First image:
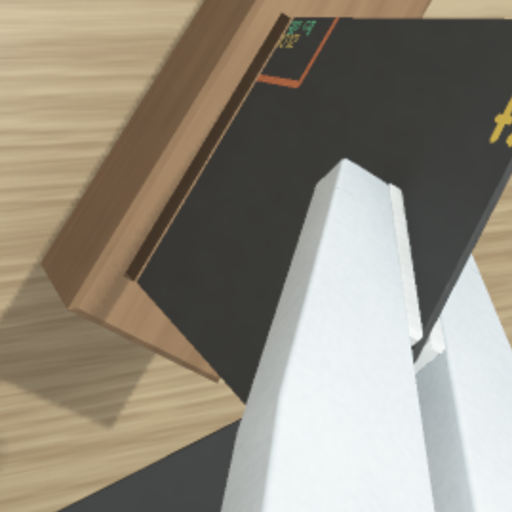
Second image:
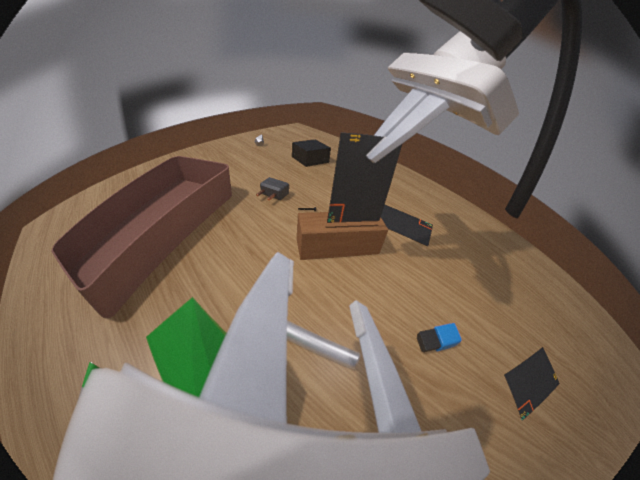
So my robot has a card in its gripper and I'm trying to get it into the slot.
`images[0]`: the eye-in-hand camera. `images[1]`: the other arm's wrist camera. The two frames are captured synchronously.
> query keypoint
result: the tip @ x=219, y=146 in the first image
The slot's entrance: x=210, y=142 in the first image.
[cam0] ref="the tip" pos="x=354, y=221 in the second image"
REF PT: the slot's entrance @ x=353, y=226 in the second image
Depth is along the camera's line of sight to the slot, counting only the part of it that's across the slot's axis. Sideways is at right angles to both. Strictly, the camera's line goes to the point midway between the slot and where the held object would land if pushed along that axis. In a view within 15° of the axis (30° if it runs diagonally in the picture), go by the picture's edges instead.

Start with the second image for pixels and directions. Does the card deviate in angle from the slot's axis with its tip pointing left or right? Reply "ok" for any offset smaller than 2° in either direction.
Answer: ok

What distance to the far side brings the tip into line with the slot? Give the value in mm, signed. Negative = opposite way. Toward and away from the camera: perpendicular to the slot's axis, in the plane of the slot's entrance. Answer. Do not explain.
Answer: 0.0

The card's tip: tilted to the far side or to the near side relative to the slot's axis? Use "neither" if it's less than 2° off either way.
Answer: neither
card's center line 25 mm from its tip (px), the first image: x=266, y=165
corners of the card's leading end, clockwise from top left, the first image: x=289, y=23, x=293, y=26, x=144, y=276, x=140, y=274
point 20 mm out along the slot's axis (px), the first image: x=245, y=156
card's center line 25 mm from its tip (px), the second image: x=359, y=200
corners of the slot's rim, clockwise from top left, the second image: x=325, y=226, x=377, y=224, x=378, y=226, x=325, y=228
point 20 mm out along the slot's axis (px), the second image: x=357, y=209
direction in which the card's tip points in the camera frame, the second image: [-0.10, 0.73, 0.67]
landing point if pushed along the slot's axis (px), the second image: x=352, y=226
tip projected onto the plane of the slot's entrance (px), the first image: x=210, y=142
